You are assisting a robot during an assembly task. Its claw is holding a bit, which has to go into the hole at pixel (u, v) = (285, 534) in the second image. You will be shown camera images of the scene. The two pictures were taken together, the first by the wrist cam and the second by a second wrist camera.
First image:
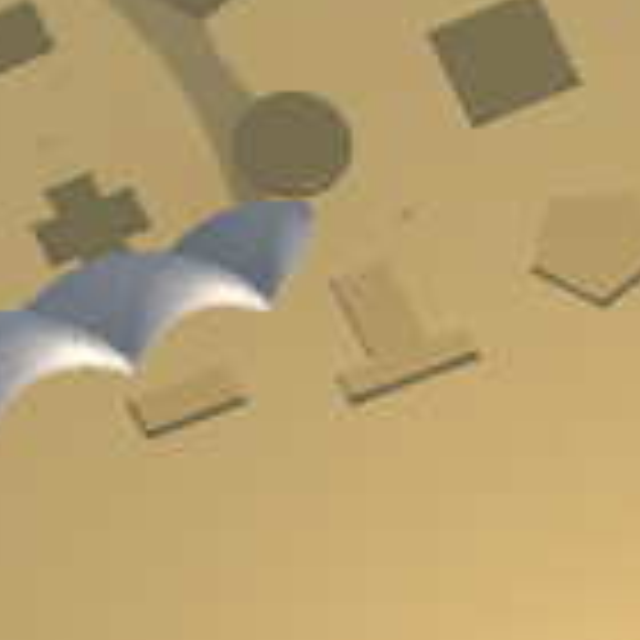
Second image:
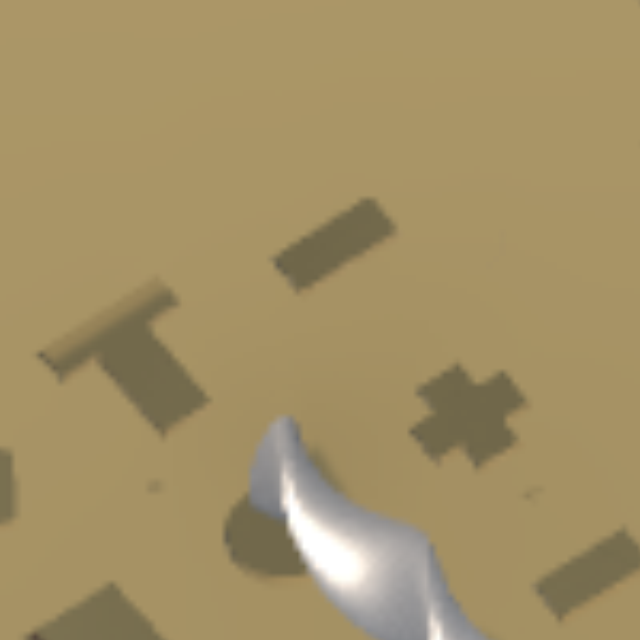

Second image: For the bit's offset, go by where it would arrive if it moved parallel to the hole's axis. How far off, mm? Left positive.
1.1 mm
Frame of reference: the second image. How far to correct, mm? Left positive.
-1.1 mm
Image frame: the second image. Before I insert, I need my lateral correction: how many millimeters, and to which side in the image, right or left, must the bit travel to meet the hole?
1.1 mm, right
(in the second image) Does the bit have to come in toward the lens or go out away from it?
out
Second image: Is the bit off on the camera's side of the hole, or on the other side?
the camera's side
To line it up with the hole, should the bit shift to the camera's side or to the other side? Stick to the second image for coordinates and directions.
the other side
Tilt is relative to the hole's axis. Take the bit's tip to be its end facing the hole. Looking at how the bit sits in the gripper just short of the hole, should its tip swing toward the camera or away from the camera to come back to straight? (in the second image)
Its tip should swing 5.9° away from the camera.
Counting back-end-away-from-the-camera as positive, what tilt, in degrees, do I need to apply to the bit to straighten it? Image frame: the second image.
-5.9 degrees
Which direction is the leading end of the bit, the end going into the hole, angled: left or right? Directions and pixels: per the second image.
left
